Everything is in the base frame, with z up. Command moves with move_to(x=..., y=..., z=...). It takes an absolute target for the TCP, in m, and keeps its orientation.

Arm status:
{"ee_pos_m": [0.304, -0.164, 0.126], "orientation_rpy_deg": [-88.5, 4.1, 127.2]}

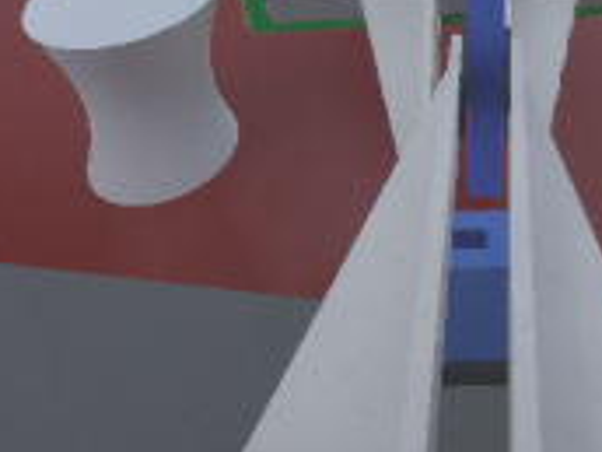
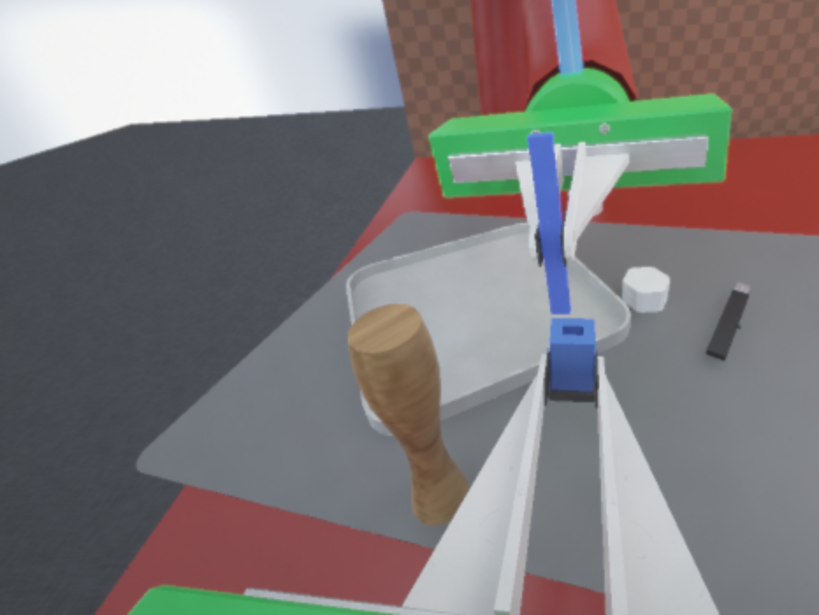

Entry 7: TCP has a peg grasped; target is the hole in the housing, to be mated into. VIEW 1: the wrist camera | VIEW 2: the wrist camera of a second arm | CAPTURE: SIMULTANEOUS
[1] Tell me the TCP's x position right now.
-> 0.304
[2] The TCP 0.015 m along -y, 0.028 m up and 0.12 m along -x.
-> move_to(x=0.184, y=-0.179, z=0.154)
